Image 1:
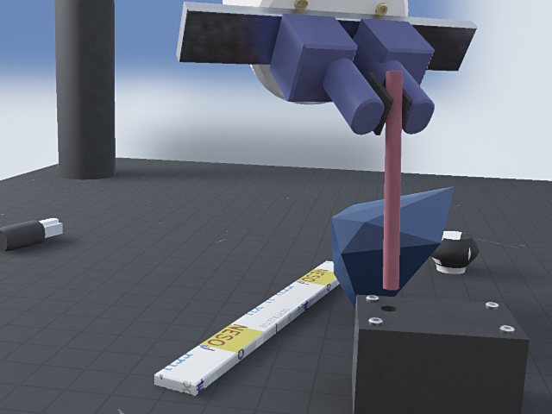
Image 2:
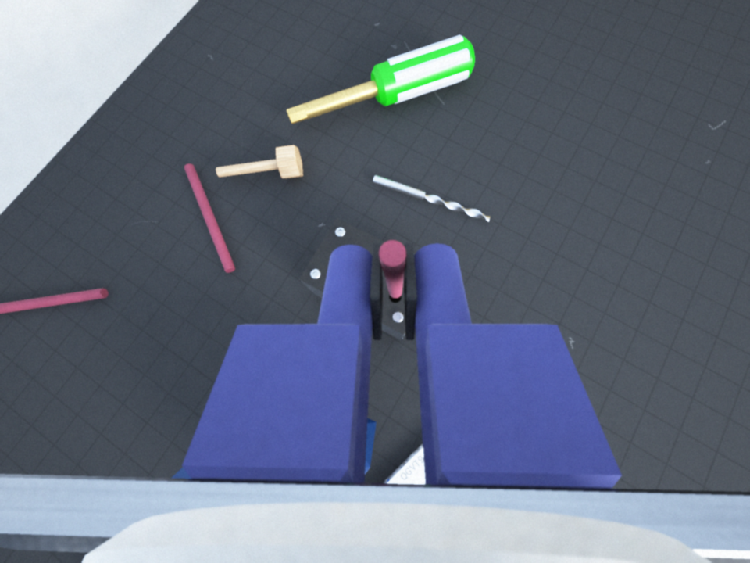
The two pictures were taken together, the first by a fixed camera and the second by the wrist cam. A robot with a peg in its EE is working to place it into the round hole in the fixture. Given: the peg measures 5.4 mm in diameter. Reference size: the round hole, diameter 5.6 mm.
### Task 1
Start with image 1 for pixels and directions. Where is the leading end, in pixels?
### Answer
(390, 288)
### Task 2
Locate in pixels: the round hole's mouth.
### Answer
(388, 308)
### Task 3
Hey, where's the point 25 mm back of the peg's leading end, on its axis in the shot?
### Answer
(392, 215)
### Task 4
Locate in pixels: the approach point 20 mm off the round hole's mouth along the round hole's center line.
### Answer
(392, 252)
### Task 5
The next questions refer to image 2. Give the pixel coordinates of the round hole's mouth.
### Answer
(395, 296)
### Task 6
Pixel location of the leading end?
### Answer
(395, 291)
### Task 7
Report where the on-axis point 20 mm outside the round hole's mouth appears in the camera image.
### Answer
(395, 285)
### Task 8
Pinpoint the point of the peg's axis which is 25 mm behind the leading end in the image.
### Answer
(394, 283)
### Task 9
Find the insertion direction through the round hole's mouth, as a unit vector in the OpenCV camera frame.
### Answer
[0.05, 0.24, 0.97]
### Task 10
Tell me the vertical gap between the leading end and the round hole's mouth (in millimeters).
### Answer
7
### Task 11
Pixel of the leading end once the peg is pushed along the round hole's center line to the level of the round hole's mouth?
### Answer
(395, 295)
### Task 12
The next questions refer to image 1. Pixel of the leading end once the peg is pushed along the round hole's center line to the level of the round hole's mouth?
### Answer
(389, 309)
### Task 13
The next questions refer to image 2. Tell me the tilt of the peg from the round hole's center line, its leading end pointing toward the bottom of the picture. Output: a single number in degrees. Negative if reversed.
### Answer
-7
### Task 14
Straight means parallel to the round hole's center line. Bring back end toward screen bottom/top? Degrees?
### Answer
Toward screen top, 7°
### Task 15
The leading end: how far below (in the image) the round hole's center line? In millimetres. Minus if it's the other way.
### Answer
-1
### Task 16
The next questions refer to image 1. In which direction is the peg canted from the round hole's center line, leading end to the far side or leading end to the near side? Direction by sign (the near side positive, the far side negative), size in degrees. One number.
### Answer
6
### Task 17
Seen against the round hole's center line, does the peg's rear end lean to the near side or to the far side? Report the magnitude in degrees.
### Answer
6° to the far side
